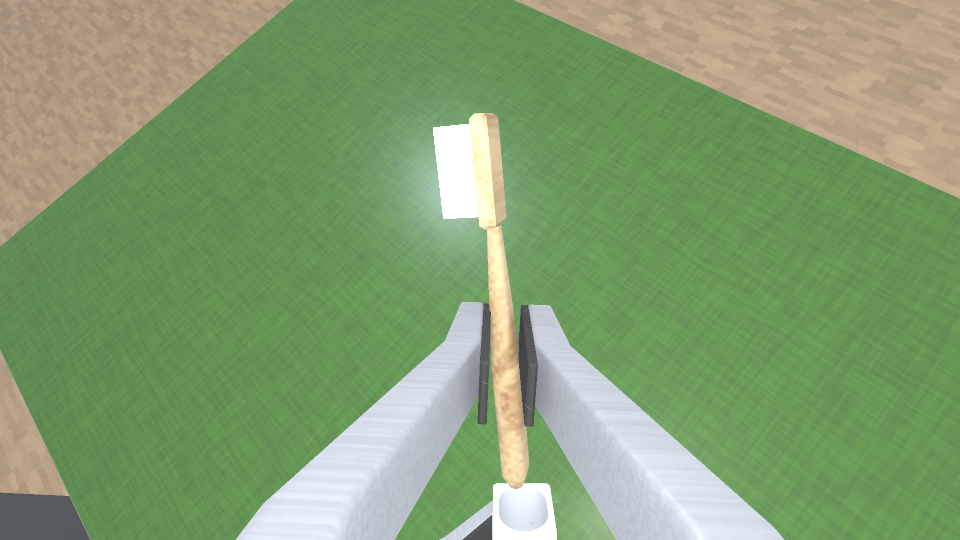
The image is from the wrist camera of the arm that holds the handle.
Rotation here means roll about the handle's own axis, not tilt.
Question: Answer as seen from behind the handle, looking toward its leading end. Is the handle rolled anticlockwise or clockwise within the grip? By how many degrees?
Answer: clockwise, 14°

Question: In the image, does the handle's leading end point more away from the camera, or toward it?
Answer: away

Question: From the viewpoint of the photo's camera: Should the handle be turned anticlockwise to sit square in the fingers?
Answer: yes

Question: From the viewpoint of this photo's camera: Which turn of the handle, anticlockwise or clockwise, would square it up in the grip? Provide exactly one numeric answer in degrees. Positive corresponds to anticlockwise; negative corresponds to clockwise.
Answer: 14

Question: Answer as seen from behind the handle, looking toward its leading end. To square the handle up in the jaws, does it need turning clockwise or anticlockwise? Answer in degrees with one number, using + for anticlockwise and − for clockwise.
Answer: 14
